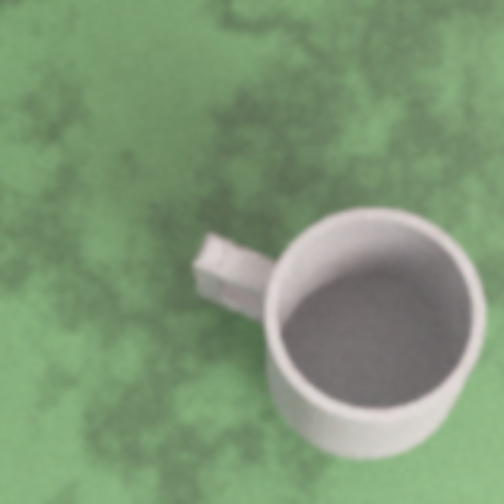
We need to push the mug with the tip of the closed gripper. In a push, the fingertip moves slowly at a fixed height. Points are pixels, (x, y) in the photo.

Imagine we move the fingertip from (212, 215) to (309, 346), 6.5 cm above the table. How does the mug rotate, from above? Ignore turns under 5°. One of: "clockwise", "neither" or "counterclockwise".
counterclockwise
